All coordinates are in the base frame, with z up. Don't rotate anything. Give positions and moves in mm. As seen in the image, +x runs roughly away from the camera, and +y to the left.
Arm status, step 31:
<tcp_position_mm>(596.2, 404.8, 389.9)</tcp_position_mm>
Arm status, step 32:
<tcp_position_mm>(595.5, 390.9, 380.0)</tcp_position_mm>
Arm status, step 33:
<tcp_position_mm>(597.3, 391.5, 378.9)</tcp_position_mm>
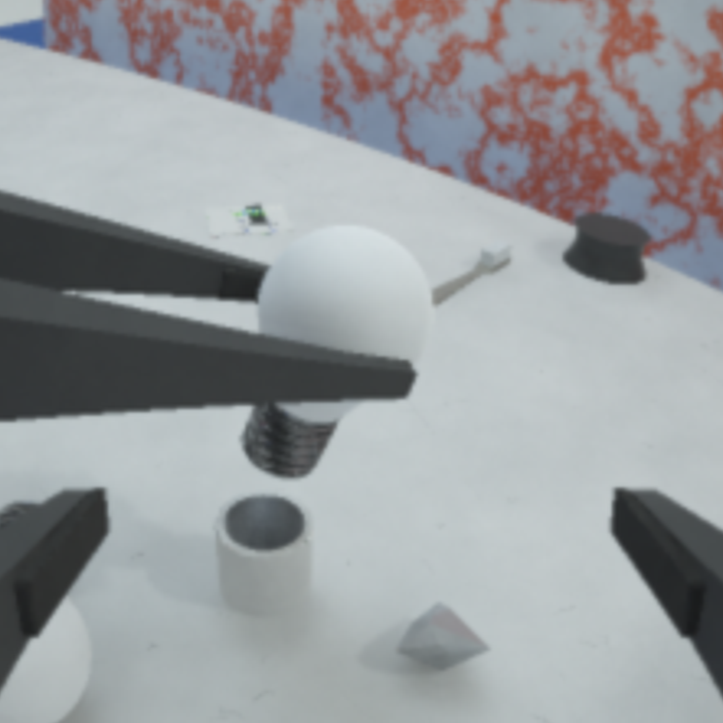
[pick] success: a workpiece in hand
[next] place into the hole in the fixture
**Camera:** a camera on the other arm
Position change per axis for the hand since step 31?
(1.1, -13.3, -11.0)
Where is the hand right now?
(597.3, 391.5, 378.9)
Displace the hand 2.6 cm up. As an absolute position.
(597.3, 391.5, 404.9)
